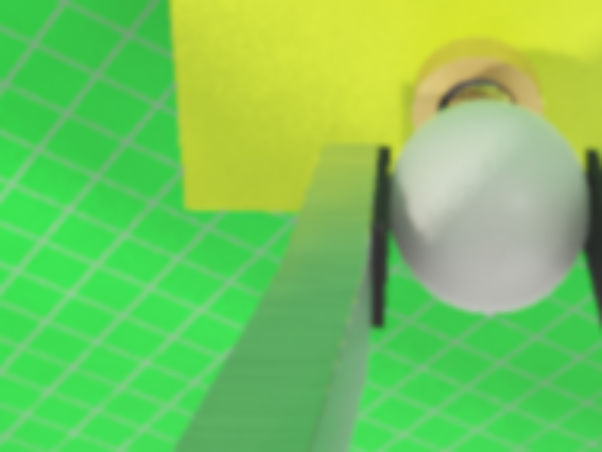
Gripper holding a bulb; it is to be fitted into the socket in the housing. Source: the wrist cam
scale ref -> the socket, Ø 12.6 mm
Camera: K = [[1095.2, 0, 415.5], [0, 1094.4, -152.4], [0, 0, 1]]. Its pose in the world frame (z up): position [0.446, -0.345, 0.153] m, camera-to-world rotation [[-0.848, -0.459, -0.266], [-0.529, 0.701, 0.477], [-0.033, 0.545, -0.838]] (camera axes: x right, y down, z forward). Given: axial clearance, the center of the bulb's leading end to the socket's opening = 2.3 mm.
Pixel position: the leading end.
(483, 121)

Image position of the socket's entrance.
(477, 115)

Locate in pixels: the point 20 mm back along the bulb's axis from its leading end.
(486, 179)

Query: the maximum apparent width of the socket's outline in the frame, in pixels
84 px

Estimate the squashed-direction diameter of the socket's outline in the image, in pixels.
73 px

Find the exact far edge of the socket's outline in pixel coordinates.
(479, 151)

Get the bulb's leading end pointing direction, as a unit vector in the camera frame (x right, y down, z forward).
[0.04, -0.13, 0.99]

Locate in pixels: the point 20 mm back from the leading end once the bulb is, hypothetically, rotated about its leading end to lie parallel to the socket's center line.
(486, 203)

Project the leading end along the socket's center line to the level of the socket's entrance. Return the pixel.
(482, 113)

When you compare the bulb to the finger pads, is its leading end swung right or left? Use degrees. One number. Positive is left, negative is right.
-1

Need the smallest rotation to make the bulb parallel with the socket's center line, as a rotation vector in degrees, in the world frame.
[-8, -6, 0]

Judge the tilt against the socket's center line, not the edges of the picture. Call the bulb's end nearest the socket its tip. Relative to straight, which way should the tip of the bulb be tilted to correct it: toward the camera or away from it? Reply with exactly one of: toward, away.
toward

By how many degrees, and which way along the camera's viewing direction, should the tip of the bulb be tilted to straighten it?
10° toward the camera

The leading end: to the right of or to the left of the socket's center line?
right

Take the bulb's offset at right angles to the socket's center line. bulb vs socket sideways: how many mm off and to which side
0.7 mm, right

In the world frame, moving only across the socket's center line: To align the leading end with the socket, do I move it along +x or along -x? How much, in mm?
+x, 0.4 mm
